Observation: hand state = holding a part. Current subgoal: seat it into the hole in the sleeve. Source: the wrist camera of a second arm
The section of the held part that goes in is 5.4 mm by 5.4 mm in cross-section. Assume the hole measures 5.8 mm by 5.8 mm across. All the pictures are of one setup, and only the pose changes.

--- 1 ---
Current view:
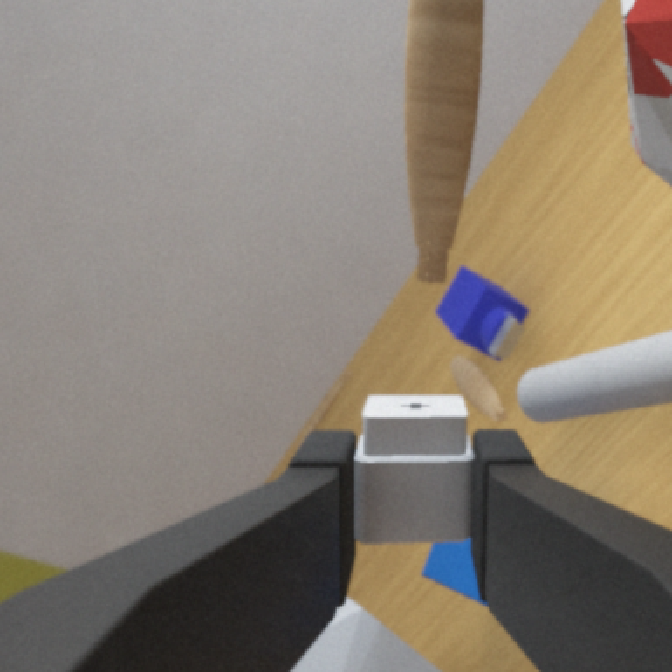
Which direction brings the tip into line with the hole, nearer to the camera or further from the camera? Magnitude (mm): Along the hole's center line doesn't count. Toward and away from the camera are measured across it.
Further, 2.8 mm
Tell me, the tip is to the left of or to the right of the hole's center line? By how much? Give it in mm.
Right, 2.7 mm
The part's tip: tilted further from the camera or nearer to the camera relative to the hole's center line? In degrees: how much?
Further, 1°
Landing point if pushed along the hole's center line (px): (429, 408)
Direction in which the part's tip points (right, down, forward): [-0.08, 0.99, 0.14]

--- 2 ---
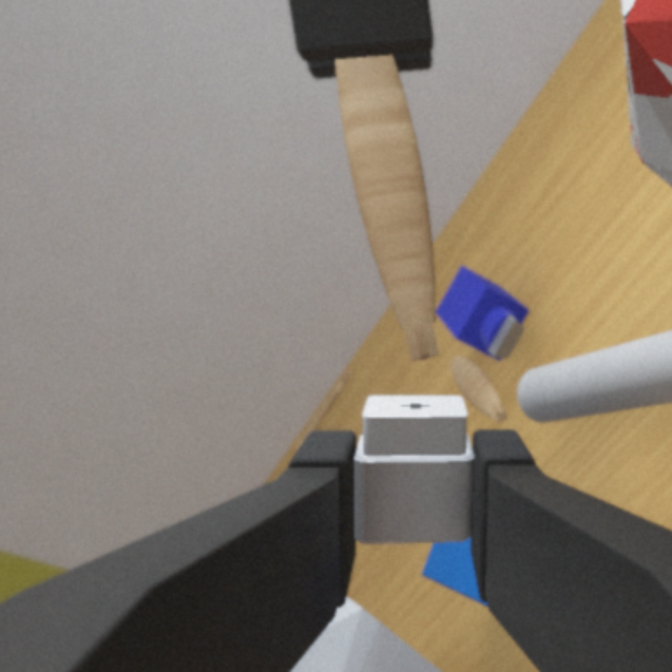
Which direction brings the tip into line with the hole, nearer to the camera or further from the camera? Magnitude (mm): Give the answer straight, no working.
Further, 4.2 mm
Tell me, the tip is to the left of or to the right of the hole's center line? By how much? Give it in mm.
Right, 1.7 mm
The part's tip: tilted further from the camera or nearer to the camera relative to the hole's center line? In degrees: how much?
Nearer, 17°
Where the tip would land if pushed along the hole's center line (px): (424, 410)
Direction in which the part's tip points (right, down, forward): [0.22, 0.97, -0.12]

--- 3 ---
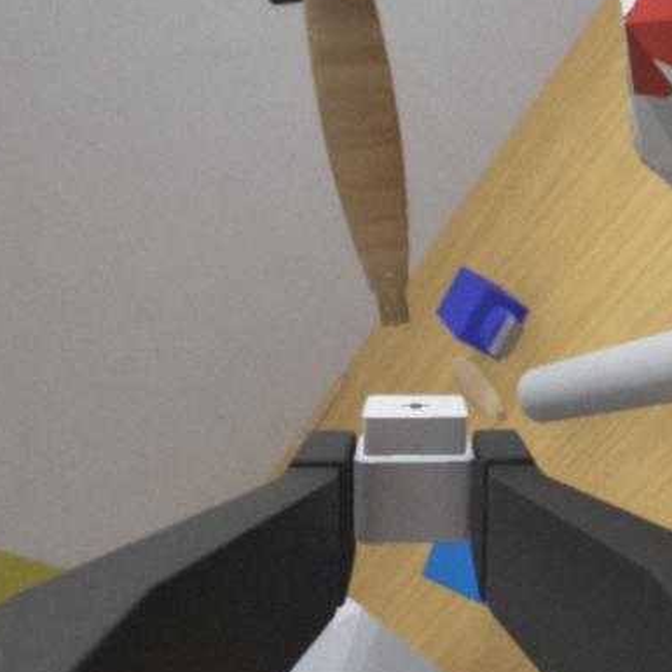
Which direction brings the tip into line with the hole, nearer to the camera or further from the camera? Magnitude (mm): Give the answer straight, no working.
Further, 4.0 mm
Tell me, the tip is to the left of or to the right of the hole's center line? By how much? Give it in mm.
Left, 3.9 mm
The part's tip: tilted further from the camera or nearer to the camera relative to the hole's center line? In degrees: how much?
0°
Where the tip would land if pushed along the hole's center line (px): (395, 410)
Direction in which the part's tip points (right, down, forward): [0.14, 0.98, 0.17]

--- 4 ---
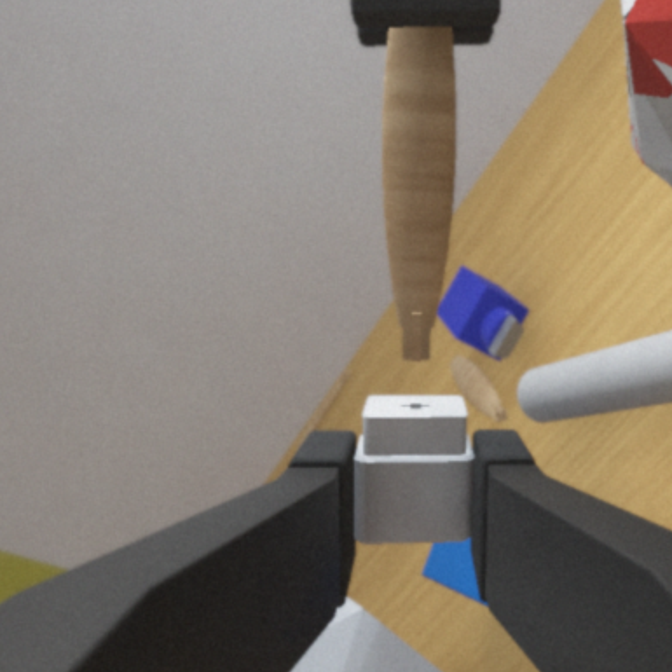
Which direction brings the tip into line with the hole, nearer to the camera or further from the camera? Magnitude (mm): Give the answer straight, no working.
0.0 mm
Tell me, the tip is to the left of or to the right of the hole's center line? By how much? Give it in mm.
0.0 mm
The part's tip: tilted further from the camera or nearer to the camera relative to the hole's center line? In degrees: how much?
0°
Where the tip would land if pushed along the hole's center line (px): (415, 405)
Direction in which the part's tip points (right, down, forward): [-0.04, 0.99, 0.14]

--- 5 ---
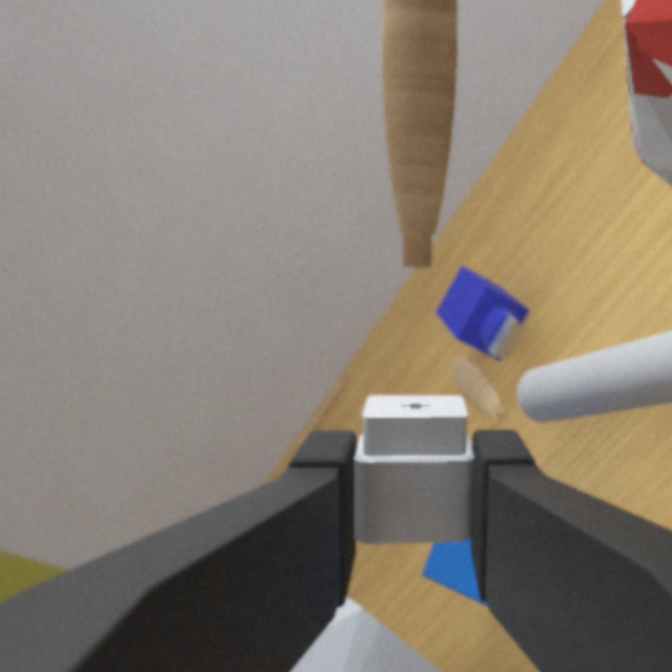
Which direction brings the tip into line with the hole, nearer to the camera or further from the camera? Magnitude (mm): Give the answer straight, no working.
0.0 mm
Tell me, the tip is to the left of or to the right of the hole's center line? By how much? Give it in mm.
0.0 mm
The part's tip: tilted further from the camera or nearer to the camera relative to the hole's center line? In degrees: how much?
0°
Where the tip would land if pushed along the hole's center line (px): (415, 405)
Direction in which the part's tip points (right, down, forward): [-0.03, 0.99, 0.13]

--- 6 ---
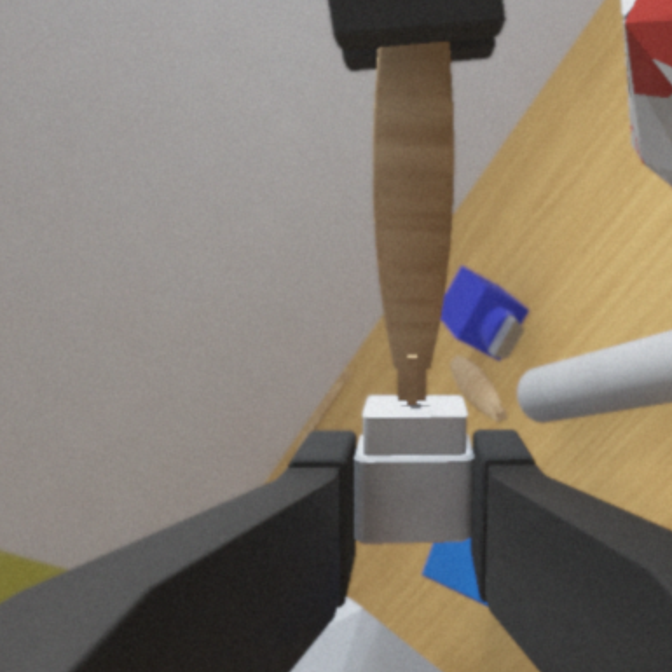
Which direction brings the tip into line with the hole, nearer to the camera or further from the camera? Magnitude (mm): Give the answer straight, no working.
Further, 6.6 mm
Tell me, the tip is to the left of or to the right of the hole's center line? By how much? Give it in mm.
Left, 0.7 mm
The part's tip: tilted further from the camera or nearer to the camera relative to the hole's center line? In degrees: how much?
Further, 11°
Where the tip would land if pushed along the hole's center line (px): (411, 413)
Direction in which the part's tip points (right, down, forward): [-0.06, 0.95, 0.31]

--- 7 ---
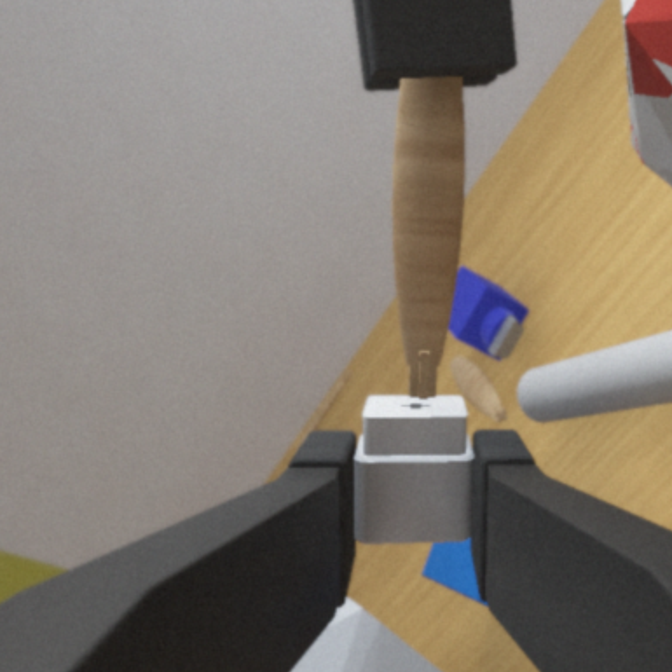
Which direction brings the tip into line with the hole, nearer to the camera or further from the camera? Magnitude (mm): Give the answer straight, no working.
Nearer, 3.2 mm
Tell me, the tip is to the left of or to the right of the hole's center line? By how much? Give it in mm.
Right, 1.3 mm
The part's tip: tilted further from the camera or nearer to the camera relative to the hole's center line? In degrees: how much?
Further, 1°
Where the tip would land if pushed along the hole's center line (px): (422, 402)
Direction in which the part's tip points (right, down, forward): [-0.05, 0.99, 0.15]

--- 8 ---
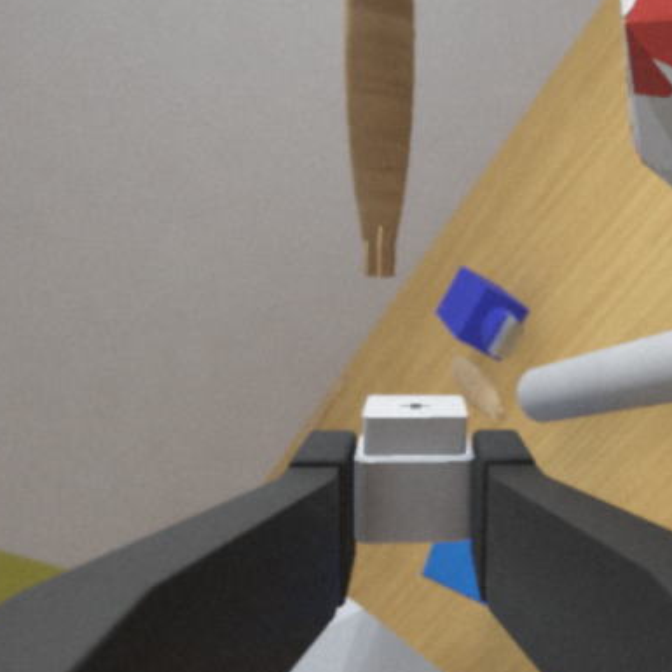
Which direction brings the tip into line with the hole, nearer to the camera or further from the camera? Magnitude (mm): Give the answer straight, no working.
Further, 2.8 mm
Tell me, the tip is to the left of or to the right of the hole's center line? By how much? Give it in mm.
Left, 7.1 mm
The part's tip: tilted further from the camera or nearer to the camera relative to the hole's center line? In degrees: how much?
0°
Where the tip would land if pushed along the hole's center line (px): (378, 409)
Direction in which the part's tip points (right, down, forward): [-0.03, 0.99, 0.13]
